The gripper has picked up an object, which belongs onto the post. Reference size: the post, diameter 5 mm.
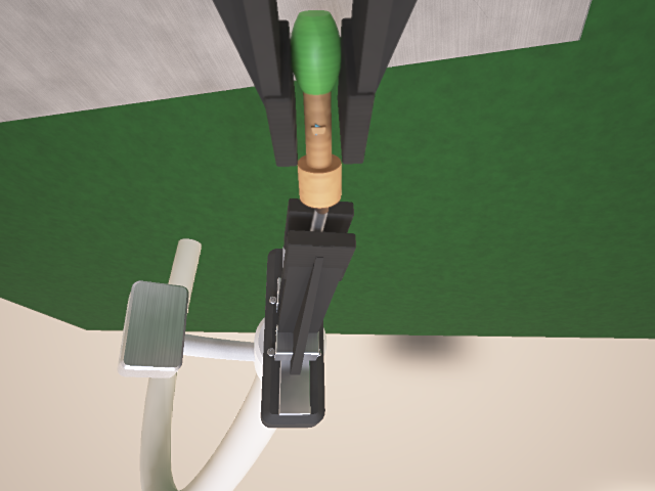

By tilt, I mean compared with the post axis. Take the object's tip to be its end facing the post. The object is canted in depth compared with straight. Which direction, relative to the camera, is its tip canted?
Toward the camera
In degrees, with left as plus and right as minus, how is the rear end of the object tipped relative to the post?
+13°
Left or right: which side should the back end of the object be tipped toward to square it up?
Right
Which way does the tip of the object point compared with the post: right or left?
Right
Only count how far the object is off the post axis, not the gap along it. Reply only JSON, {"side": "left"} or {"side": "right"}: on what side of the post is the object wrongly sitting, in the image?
{"side": "left"}
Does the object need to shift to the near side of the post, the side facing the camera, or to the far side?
near
